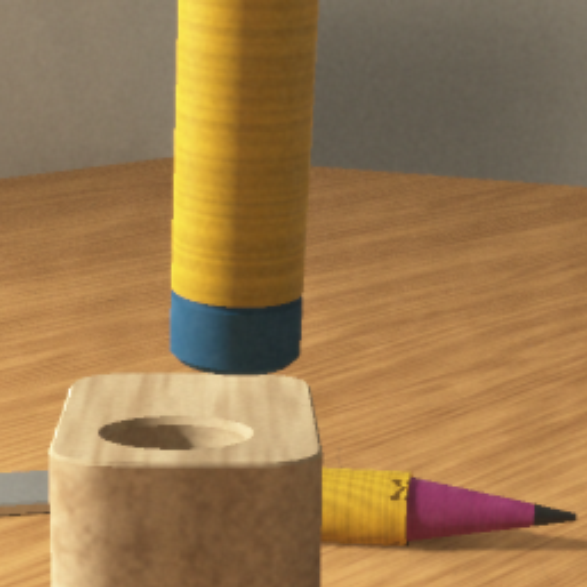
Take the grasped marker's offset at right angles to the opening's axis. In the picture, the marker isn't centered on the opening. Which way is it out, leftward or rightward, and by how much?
Rightward, 7.4 mm

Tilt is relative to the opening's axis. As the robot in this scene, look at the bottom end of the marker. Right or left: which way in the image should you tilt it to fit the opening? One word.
right

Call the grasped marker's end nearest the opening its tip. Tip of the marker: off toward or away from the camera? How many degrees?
Away, 8°

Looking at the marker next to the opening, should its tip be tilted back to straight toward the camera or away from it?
Its tip should be tilted back toward the camera.

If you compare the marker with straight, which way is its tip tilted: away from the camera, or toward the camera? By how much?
Away from the camera, 8 degrees

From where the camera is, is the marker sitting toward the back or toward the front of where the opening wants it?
front

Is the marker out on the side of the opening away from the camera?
No

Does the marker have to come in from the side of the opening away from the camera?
No
